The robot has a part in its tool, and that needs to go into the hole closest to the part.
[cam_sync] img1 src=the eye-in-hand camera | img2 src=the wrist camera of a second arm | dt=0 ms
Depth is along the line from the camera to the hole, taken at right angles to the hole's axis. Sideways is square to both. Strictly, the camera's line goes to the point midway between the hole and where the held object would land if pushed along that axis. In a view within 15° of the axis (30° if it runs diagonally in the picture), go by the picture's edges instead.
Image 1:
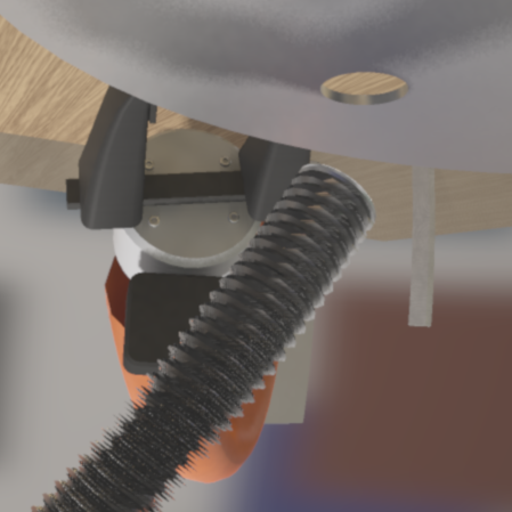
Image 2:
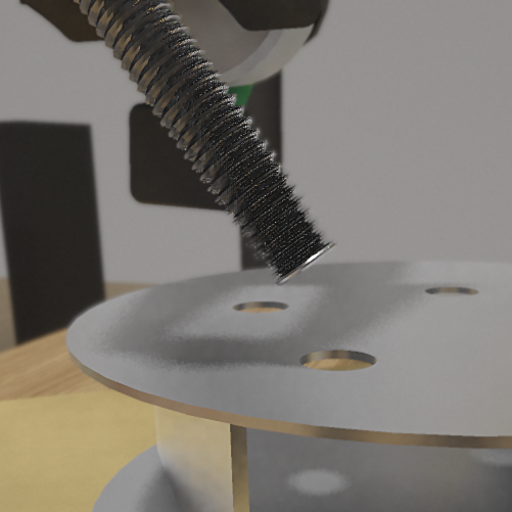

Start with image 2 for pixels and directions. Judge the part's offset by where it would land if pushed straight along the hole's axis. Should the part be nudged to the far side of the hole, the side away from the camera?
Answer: No
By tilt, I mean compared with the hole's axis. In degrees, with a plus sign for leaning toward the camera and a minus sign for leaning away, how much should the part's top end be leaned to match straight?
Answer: +6°
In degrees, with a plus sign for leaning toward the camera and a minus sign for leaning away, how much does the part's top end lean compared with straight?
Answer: -6°
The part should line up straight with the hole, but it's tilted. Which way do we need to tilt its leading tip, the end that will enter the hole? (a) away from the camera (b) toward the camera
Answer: a
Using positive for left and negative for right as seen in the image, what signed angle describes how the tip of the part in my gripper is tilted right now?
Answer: -34°
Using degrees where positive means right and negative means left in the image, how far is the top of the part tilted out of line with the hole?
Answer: -34°
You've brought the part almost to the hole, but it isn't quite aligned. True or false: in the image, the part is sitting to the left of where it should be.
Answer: True
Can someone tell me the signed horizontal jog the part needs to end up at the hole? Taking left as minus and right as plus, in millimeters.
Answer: +6.2 mm
